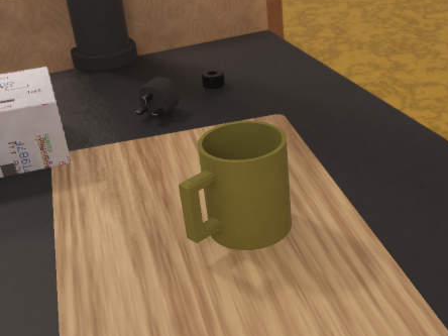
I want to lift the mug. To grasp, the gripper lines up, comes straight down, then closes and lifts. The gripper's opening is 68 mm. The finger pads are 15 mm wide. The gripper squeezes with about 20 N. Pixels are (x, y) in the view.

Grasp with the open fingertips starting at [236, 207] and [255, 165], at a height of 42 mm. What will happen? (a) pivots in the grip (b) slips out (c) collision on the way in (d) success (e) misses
c
